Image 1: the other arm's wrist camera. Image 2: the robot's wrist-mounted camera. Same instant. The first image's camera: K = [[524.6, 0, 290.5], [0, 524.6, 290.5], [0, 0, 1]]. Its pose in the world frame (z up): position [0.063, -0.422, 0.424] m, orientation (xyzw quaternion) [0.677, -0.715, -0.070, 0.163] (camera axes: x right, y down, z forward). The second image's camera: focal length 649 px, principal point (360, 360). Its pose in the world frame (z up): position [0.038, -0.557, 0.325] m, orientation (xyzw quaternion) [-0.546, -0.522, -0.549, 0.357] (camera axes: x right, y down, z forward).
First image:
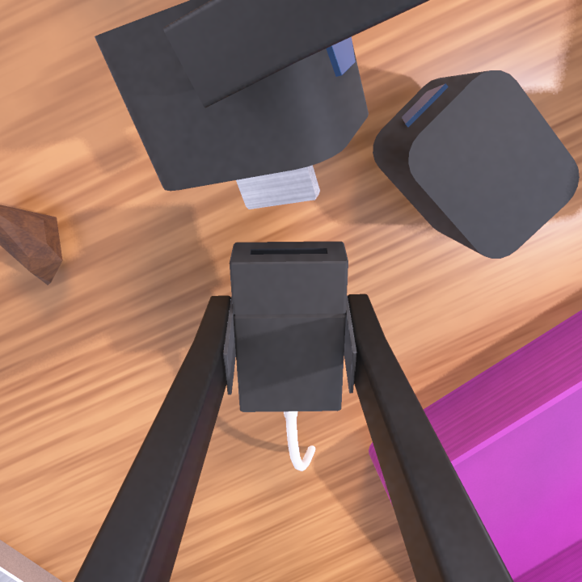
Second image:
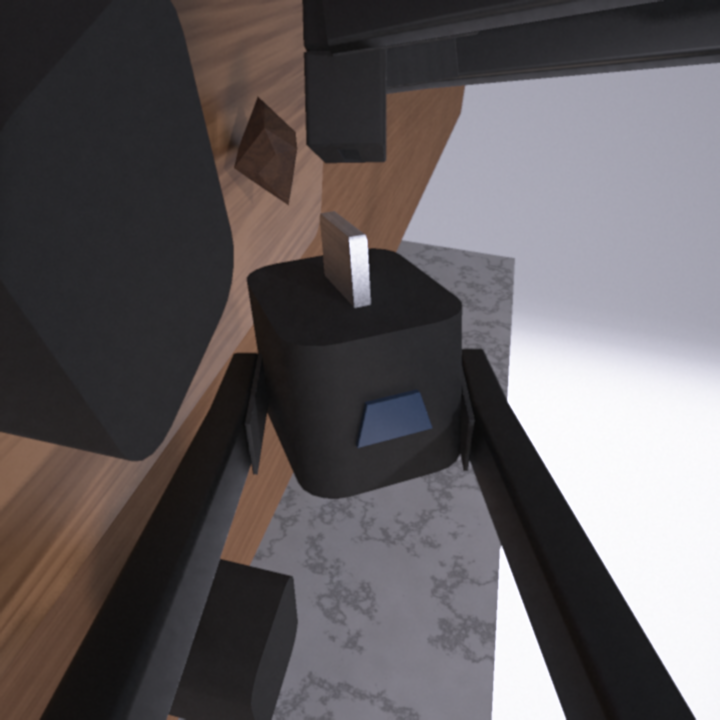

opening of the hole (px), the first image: (288, 251)
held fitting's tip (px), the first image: (283, 202)
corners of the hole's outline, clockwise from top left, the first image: (250, 248), (326, 248), (327, 253), (249, 254)
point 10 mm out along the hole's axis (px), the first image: (288, 212)
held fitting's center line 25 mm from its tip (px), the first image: (247, 96)
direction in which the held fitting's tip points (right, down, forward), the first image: [0.30, 0.82, 0.49]
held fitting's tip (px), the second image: (341, 223)
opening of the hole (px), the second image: (350, 155)
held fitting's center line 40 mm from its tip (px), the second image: (355, 406)
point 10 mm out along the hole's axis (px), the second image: (351, 212)
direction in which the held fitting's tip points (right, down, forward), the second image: [-0.06, -0.88, -0.47]
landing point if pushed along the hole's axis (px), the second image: (340, 156)
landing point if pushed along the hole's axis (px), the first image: (283, 247)
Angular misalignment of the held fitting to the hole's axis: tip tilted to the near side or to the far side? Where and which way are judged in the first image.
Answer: far side
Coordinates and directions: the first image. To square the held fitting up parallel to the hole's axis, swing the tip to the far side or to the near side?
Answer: near side
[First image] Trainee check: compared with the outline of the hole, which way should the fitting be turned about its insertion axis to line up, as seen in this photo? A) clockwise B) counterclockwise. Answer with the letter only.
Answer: B
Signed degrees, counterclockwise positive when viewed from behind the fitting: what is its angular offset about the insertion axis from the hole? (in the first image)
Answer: -22
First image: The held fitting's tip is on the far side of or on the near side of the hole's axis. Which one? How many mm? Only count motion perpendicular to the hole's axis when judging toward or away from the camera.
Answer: far side, 2.0 mm
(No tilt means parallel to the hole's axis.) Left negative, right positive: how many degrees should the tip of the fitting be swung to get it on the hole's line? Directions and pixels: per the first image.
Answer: -17°
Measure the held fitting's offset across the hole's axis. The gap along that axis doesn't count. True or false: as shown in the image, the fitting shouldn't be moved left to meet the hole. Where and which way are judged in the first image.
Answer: True
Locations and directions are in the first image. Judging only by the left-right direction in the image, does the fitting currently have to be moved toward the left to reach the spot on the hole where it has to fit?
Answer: No
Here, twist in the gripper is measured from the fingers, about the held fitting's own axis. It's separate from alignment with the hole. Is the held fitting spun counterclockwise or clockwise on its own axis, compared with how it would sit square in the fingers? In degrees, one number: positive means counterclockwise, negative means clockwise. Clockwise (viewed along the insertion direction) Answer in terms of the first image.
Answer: -19
